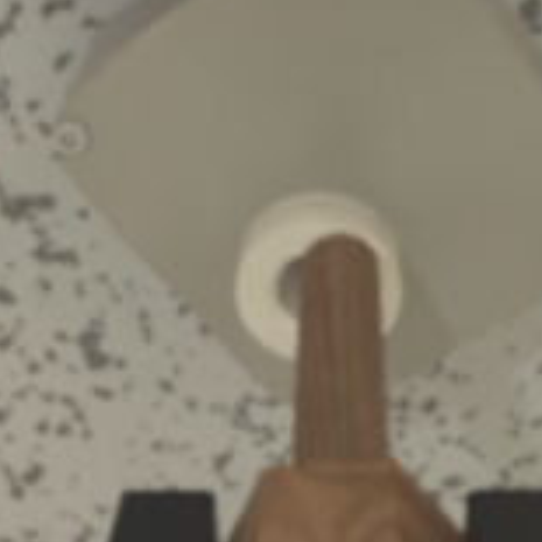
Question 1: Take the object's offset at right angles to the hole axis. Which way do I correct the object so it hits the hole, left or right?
left
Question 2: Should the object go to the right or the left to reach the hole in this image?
The left
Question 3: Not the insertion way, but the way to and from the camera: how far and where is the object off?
10.2 mm too close to the camera
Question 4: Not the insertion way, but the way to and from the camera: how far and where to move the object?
10.2 mm farther from the camera
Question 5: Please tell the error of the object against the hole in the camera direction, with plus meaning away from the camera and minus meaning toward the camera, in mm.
-10.2 mm
